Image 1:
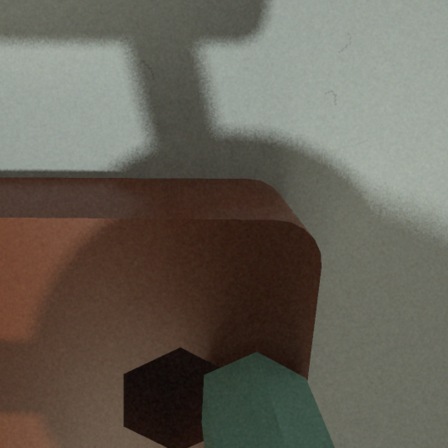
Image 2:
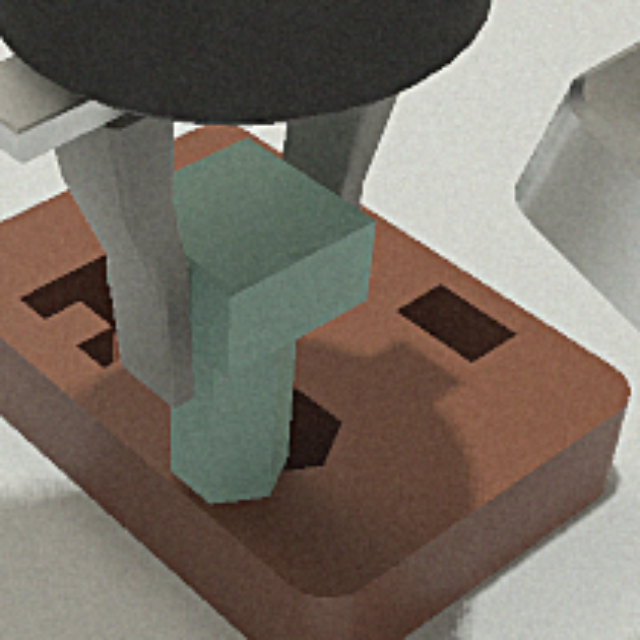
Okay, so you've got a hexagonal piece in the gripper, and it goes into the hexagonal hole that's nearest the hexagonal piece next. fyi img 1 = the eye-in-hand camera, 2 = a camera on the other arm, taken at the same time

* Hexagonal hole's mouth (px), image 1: [178, 401]
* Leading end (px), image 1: [252, 400]
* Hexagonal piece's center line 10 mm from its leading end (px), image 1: [261, 434]
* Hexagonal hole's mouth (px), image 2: [278, 430]
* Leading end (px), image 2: [229, 464]
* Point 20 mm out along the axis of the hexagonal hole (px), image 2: [281, 362]
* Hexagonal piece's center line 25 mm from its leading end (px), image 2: [233, 375]
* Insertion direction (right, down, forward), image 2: [0.01, 0.69, 0.72]
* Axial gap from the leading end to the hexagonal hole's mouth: 1.8 mm
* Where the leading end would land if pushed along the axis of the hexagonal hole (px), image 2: [229, 469]
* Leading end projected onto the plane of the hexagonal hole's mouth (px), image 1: [251, 395]
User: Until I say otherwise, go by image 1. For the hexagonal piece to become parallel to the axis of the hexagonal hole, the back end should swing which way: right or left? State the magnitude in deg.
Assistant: 1° right
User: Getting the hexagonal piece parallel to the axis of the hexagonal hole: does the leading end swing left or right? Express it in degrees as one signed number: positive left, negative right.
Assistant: 1
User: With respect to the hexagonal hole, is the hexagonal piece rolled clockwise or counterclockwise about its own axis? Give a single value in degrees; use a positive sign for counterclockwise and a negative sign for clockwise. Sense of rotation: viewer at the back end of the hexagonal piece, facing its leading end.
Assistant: 0
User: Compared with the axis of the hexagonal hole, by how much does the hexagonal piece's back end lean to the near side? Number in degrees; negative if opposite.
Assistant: 0
